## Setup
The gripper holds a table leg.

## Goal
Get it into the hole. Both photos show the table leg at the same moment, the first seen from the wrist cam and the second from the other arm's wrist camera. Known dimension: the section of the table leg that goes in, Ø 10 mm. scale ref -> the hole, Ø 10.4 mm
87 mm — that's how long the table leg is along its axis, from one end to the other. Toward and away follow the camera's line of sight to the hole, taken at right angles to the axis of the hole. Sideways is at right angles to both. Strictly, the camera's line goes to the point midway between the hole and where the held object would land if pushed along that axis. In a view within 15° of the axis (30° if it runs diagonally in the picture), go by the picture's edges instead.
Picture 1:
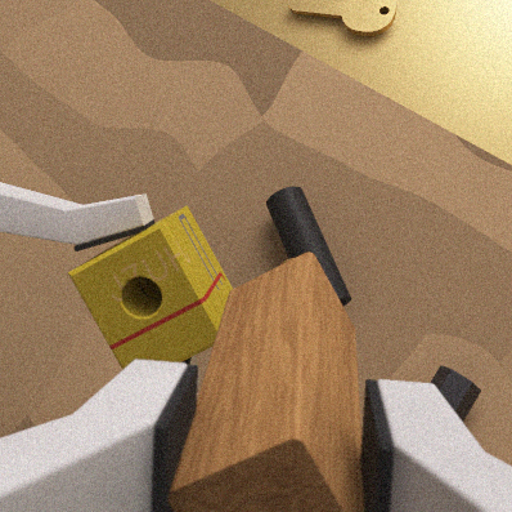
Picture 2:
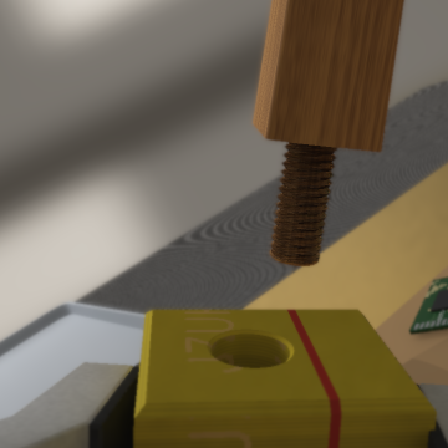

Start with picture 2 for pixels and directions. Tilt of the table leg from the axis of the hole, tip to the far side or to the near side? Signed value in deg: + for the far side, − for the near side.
2
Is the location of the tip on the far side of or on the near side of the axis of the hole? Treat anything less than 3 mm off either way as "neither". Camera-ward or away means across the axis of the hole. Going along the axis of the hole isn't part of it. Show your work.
Picture 2: tip at [293, 257], hole at [250, 347]
Picture 1: tip at [295, 276], hole at [141, 297]
Let g be the gap along the axis, d the offset away from picture 2's camera, and s the offset to the right in picture 2
s ≈ 5.9 mm
In picture 2 it looks 17.2 mm out along the axis: 0.9 g + 0.43 d - 0.02 s = 17.2
In picture 1 it looks -29.4 mm out along the axis: 0.37 g - 0.82 d + 0.43 s = -29.4
Solving: g = 0.5 mm, d = 39.2 mm
=> Far side
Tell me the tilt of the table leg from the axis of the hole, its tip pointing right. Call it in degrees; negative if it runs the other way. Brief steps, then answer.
Tip at [293, 257]
30 mm back along its center line: [318, 101]
If it were straight, that would be at [304, 100]
The difference has a component of 13.6 px right
At about 5.54 px/mm, that's 13.6 / 5.54 = 2.5 mm
Its rear end leans asin(2.5 / 30) = 5° that way, so its tip points left
=> -5
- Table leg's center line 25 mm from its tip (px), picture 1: [291, 315]
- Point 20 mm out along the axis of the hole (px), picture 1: [117, 321]
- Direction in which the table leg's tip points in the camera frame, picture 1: [0.10, -0.21, 0.97]
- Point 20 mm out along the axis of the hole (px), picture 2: [258, 198]
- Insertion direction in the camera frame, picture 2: [-0.05, 0.98, 0.21]
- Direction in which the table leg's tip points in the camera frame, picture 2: [-0.13, 0.96, 0.24]
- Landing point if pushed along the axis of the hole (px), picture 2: [293, 260]
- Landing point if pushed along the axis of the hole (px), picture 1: [295, 276]
